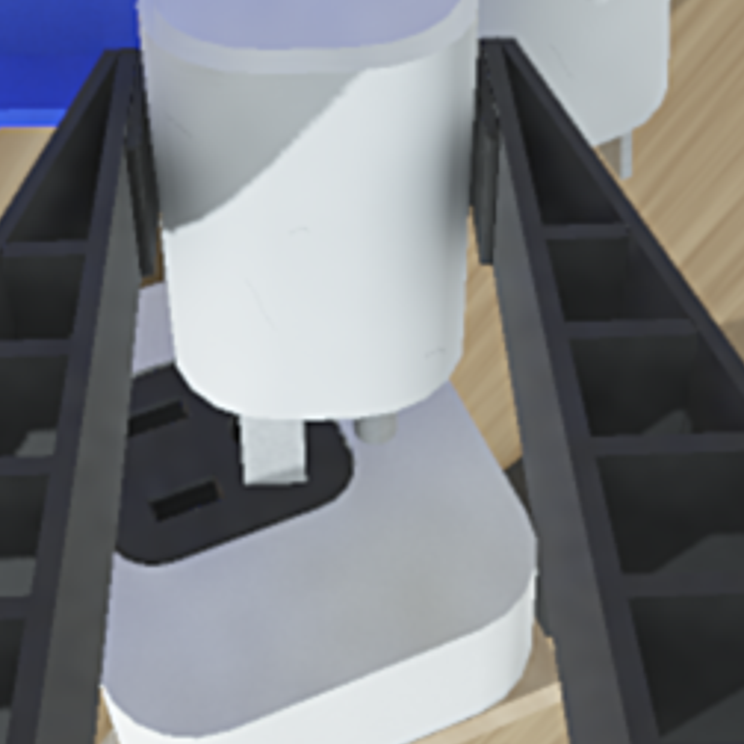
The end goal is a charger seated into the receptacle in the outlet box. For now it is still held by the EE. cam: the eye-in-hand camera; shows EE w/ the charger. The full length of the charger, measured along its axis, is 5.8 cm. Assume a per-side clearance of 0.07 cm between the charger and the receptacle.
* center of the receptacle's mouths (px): [210, 441]
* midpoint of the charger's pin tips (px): [321, 433]
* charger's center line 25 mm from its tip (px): [316, 262]
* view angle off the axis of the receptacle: 36°
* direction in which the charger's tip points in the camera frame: [0.02, 0.80, 0.60]
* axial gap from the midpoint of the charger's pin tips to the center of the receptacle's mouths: 11 mm
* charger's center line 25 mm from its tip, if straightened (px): [306, 283]
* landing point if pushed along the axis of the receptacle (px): [327, 490]
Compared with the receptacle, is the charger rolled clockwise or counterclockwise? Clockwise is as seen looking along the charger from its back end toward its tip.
clockwise
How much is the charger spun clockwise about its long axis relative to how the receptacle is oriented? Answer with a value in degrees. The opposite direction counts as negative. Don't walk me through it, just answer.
20
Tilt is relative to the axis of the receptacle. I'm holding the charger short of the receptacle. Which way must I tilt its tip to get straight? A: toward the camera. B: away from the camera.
B
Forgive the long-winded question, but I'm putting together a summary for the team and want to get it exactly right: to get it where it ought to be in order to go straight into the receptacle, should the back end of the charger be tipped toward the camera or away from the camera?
Toward
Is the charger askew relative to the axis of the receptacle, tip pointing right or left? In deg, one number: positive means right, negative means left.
-3
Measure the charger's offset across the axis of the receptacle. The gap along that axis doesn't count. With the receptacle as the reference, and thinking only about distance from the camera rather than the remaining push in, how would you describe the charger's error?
Closer to the camera than the target
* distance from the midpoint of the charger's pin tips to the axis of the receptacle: 16 mm
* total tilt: 7°
